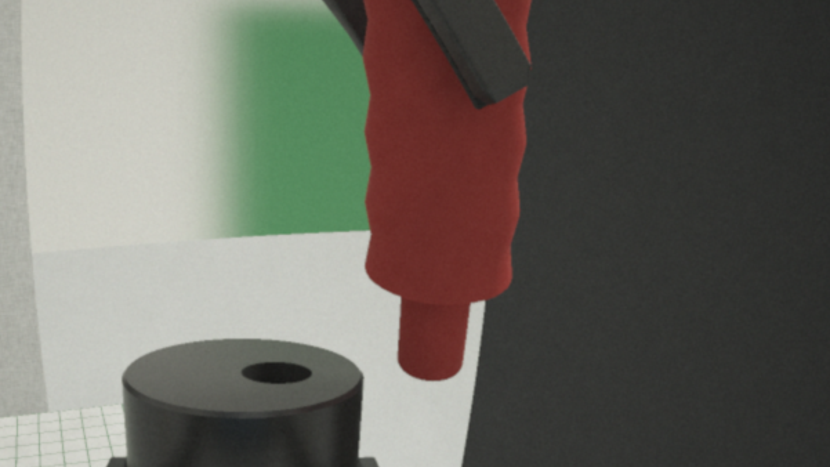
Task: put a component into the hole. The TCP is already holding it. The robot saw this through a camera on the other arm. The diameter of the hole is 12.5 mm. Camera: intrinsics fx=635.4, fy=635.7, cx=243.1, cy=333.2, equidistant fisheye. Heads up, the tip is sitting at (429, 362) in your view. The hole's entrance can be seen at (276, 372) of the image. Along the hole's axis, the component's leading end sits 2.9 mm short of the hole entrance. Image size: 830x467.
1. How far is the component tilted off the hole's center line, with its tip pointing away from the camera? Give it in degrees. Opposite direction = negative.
+18

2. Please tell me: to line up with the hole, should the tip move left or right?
Left

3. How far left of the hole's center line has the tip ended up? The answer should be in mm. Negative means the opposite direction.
-26.8

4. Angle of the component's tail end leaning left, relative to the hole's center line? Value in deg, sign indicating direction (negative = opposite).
+1

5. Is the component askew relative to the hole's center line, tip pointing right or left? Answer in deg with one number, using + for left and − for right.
-1
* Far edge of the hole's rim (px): (281, 362)
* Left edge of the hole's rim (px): (241, 370)
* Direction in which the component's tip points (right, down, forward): [0.08, 0.84, 0.54]
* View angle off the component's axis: 55°
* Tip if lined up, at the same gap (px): (276, 356)
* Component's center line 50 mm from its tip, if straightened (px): (441, 68)
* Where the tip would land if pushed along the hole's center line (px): (428, 378)
